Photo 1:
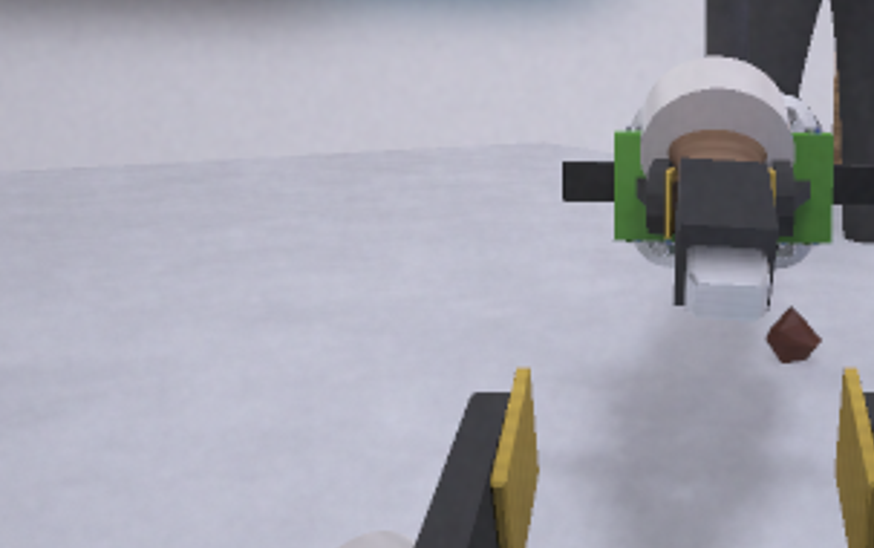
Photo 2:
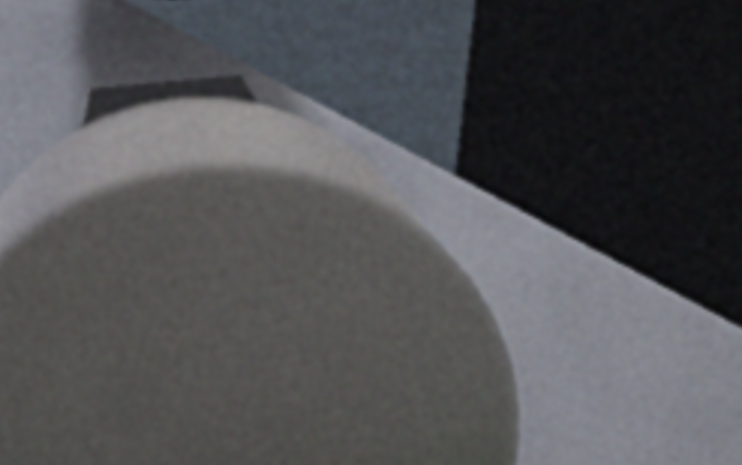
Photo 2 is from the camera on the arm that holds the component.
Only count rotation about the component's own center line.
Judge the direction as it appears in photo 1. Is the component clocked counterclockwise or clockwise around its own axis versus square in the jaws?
Clockwise
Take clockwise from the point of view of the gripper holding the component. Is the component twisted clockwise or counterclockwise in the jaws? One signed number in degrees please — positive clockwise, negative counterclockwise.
-5
